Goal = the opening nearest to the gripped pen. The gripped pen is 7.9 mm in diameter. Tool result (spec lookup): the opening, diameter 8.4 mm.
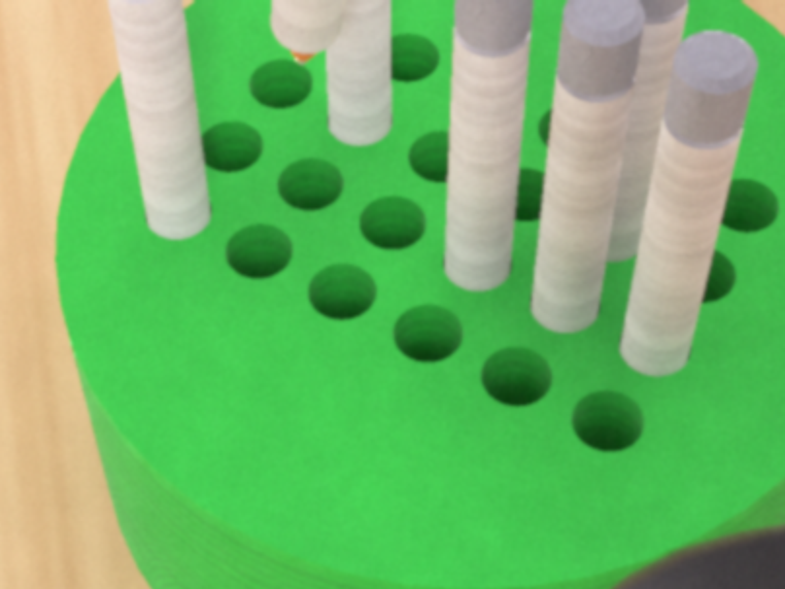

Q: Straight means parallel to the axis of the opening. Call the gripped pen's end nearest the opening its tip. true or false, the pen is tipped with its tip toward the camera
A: false

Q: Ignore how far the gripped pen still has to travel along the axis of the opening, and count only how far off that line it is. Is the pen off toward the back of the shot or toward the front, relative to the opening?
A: Toward the back

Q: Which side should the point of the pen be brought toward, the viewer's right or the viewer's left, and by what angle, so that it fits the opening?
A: The viewer's right, 4.8°

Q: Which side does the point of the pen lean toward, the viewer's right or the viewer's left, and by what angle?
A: The viewer's left, 4.8°

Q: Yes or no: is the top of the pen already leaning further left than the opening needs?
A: no
